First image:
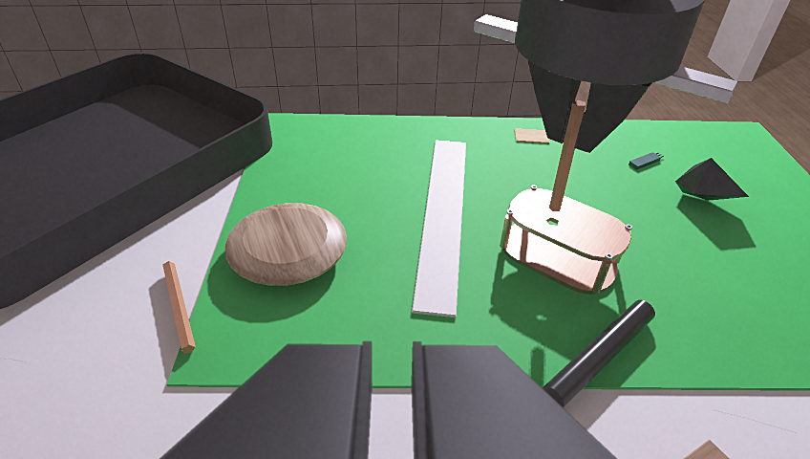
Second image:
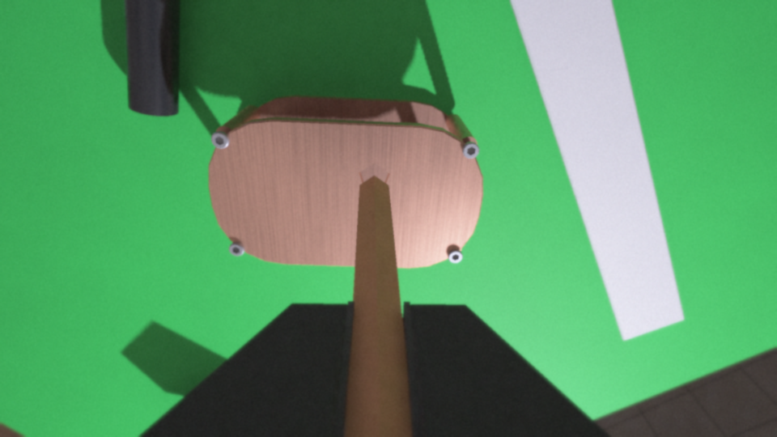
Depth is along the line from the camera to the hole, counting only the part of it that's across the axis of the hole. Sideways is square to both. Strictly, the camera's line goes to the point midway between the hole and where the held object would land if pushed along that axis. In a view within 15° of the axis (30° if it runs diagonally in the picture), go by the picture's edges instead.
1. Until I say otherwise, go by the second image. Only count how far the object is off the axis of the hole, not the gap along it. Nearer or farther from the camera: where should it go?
farther

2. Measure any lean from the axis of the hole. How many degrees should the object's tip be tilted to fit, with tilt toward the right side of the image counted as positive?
2°
